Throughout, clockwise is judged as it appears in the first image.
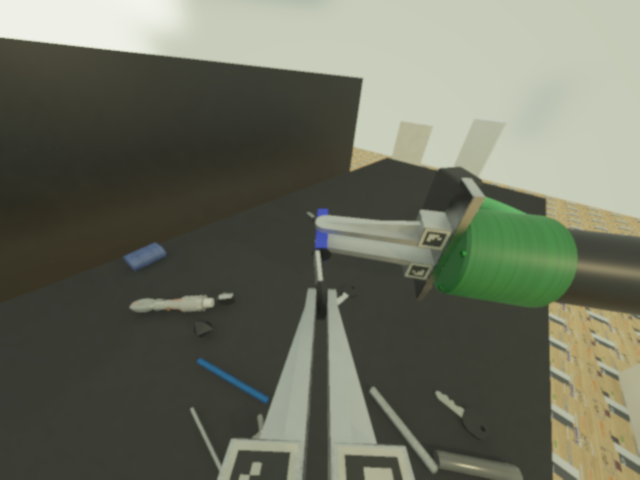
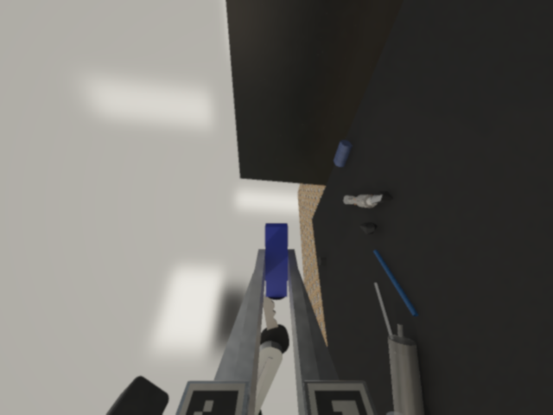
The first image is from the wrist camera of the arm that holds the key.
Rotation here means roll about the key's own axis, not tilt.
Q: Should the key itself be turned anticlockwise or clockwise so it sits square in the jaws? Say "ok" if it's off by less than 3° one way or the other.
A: anticlockwise
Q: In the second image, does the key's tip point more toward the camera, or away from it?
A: toward
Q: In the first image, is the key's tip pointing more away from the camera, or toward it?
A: away
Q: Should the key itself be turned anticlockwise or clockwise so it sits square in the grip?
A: anticlockwise
